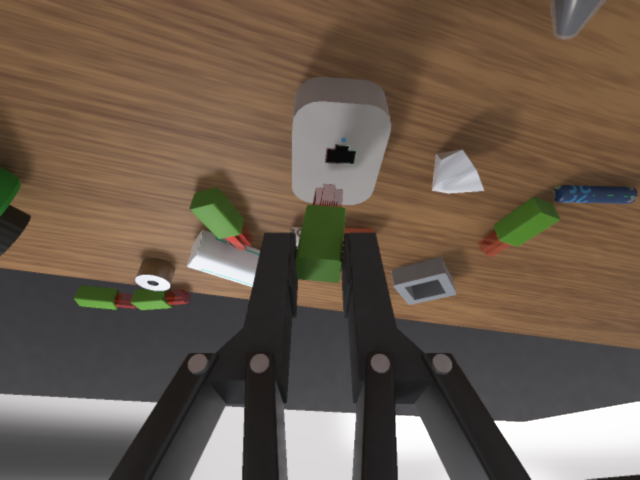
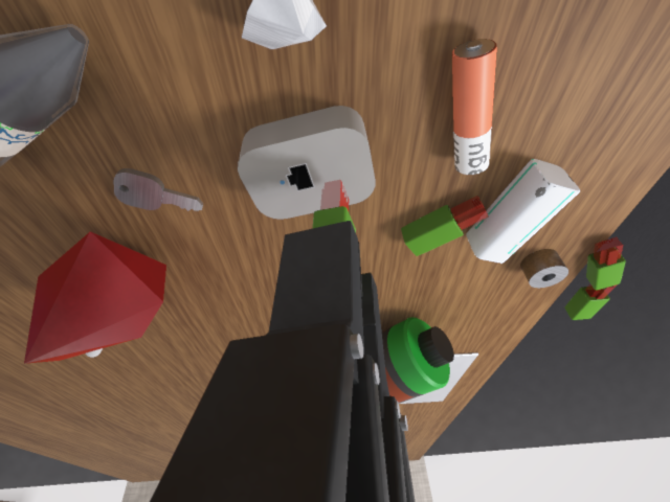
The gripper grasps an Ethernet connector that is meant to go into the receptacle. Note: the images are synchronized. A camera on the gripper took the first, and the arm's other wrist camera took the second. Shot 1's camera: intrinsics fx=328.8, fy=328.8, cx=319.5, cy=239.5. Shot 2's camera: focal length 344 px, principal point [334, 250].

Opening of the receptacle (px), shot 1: [340, 156]
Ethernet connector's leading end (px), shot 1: [329, 194]
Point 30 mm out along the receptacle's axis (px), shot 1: [343, 211]
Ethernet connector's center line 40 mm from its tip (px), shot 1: [318, 264]
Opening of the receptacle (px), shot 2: [301, 177]
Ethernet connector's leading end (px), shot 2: [337, 190]
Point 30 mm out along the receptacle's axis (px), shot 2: [301, 229]
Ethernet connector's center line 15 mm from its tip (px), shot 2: [335, 220]
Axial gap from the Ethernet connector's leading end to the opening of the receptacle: 9 mm
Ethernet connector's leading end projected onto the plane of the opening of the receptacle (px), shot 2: [335, 177]
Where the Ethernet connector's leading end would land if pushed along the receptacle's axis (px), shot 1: [329, 180]
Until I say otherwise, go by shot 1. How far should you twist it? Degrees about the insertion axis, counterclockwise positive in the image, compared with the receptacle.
-4
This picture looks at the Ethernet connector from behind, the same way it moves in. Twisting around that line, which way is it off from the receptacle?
Counterclockwise.
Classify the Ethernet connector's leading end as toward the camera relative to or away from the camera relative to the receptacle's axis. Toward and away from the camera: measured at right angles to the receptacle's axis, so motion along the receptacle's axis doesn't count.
Away
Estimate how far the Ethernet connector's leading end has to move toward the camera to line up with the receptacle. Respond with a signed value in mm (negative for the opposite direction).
13
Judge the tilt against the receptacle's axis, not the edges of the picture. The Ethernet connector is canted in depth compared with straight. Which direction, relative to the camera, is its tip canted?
Away from the camera
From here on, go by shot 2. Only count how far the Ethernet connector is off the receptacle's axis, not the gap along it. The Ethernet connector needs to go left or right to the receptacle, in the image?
Left
